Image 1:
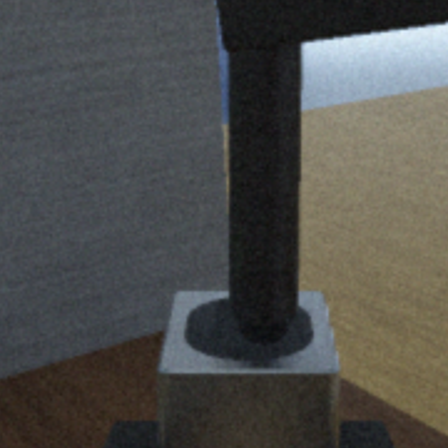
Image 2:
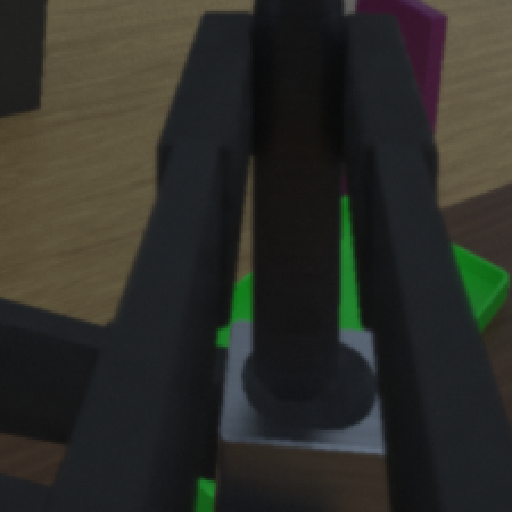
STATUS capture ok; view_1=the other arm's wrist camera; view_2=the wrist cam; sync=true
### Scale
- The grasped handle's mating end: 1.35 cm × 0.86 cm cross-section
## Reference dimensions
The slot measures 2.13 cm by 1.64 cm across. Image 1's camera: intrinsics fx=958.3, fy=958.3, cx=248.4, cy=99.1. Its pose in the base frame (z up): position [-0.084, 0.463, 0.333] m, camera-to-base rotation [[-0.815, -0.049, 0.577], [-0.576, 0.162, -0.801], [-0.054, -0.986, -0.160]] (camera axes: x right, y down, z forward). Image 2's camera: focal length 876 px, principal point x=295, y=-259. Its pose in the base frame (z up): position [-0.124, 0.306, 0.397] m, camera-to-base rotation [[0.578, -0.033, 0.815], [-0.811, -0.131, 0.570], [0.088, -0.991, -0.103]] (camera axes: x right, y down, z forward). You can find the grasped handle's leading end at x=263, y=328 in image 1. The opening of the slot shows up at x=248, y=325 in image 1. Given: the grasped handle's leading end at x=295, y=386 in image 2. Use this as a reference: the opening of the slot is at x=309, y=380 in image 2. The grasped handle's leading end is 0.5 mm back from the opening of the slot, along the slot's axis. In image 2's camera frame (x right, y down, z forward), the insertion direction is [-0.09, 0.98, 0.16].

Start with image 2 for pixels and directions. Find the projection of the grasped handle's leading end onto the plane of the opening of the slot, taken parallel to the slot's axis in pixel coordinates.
x=295, y=389
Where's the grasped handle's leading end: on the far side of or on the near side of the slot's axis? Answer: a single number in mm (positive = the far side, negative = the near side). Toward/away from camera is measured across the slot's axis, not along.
-2.0
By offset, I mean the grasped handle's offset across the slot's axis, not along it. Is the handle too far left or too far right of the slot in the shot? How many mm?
Left, 2.1 mm
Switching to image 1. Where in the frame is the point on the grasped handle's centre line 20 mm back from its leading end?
x=264, y=178
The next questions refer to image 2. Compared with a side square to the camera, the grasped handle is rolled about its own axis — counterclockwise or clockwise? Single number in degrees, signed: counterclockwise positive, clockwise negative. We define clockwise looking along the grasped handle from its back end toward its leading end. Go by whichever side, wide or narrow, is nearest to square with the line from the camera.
0
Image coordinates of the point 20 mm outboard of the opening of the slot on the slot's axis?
x=321, y=266
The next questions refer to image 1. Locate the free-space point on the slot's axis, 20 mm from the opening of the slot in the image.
x=248, y=174
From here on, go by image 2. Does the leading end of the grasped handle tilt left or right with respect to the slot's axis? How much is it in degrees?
5° right
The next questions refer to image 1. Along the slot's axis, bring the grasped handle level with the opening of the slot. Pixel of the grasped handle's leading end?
x=263, y=332
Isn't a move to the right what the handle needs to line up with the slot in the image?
No
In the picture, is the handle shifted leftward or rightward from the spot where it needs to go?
It's shifted rightward.
